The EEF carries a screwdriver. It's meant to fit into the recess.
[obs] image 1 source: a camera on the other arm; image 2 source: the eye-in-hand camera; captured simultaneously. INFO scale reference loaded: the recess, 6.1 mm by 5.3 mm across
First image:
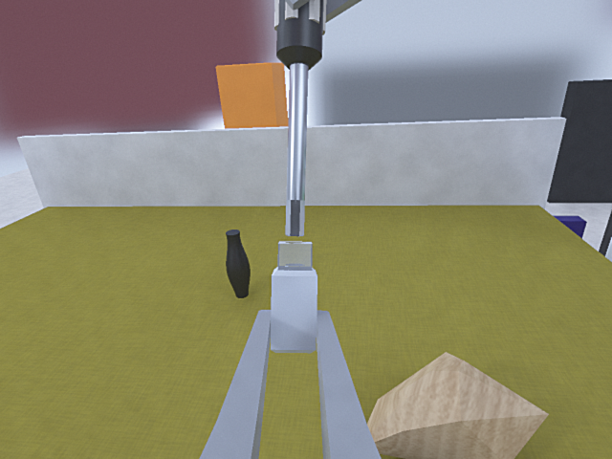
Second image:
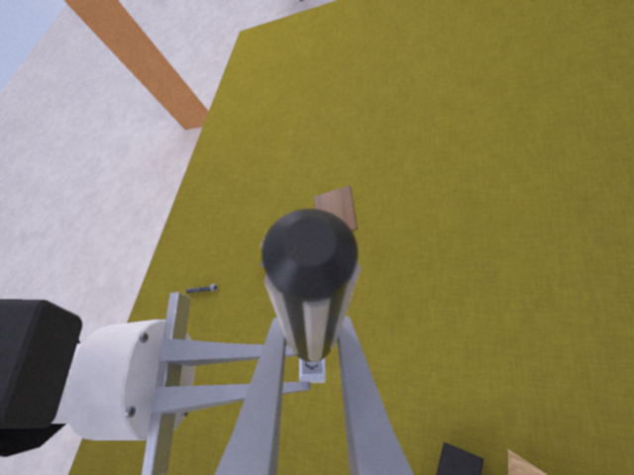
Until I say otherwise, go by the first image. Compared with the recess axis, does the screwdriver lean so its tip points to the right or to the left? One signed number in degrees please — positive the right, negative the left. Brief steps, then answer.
Tip at (294, 235)
50 mm back along its center line: (299, 55)
If it were straight, that would be at (298, 55)
The difference has a component of 1.0 px to the right
At about 3.61 px/mm, that's 1.0 / 3.61 = 0.3 mm
Its rear end leans asin(0.3 / 50) = 0° that way
Final answer: 0

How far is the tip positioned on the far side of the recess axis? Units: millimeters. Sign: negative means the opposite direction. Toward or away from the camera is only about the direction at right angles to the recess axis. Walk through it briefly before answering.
Tip at (294, 235), recess at (295, 242)
Gap along the axis ≈ 1.8 mm
Pushed straight in, it lands at (294, 242)
Its miss has a component of 0.0 px further from the camera
Scale that way ≈ 0.25 px/mm
Offset = 0.0 / 0.25 = 0.0 mm
Final answer: 0.0

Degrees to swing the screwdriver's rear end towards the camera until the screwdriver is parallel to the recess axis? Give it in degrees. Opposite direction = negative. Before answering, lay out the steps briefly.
If it were straight, the screwdriver would be seen about 87° from end-on
It's seen about 87° from end-on
Its rear end leans 87 - 87 = 0°
Final answer: 0
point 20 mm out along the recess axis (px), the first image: (296, 171)
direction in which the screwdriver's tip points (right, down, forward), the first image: [-0.03, 1.00, 0.04]
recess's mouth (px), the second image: (312, 362)
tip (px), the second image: (312, 360)
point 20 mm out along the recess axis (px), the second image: (312, 355)
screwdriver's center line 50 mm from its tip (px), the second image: (311, 339)
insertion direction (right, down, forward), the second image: [-0.01, 0.43, 0.90]
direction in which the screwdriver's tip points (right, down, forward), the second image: [-0.01, 0.43, 0.90]
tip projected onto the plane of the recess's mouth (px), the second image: (312, 361)

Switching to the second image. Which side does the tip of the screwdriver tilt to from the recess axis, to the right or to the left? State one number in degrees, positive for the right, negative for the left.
0
